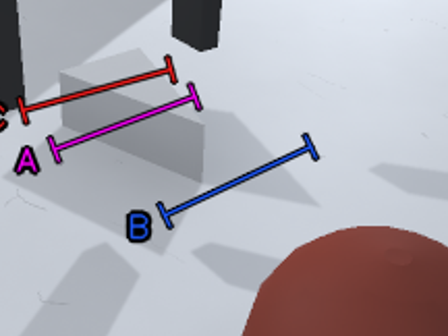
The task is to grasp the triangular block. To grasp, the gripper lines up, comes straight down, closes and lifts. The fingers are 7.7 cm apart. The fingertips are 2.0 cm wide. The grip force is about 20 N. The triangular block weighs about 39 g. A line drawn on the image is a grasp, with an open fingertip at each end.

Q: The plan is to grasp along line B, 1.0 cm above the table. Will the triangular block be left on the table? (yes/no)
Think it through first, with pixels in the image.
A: Open fingertips: [164, 215] and [310, 146]
Way in: clear.
Between the pads: nothing. They close 0.7 cm to the side of it.
Answer: yes
